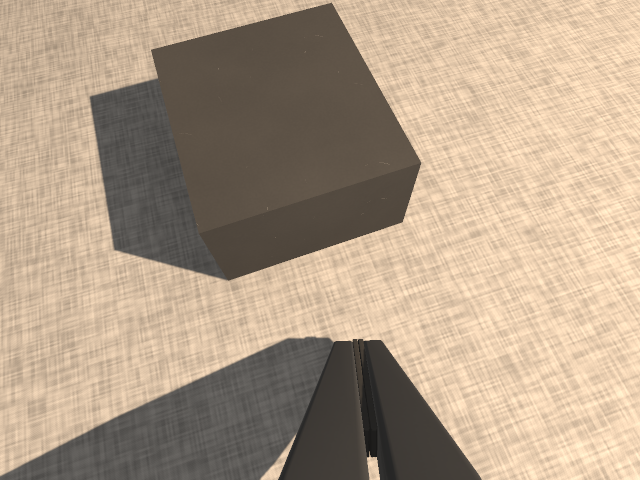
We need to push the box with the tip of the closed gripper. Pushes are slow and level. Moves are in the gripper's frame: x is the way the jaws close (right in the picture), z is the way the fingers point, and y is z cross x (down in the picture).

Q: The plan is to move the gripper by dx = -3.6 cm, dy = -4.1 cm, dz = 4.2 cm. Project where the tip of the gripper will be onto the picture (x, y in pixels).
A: (260, 207)

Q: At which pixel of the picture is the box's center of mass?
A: (281, 139)

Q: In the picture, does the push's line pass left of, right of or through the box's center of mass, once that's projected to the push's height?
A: Left of it

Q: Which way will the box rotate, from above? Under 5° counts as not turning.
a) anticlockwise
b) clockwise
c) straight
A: b
